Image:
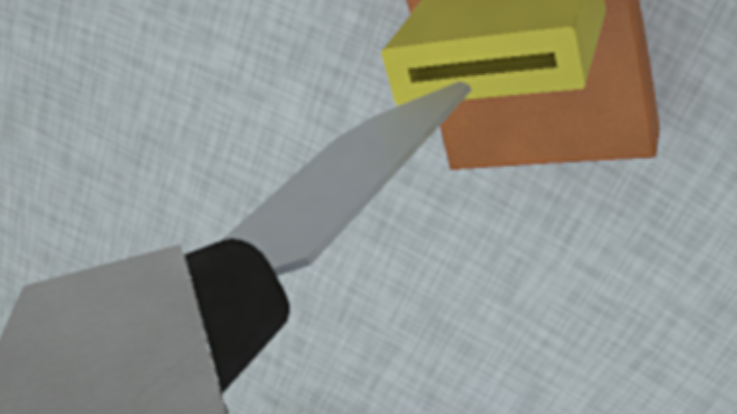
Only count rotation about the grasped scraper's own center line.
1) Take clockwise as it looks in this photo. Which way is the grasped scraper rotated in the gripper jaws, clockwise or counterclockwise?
Counterclockwise
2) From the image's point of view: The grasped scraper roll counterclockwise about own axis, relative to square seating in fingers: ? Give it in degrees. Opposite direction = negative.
20
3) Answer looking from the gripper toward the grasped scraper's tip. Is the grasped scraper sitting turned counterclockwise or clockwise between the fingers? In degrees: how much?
Counterclockwise, 20 deg
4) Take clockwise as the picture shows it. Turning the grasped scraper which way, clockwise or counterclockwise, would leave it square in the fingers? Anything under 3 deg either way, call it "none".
Clockwise
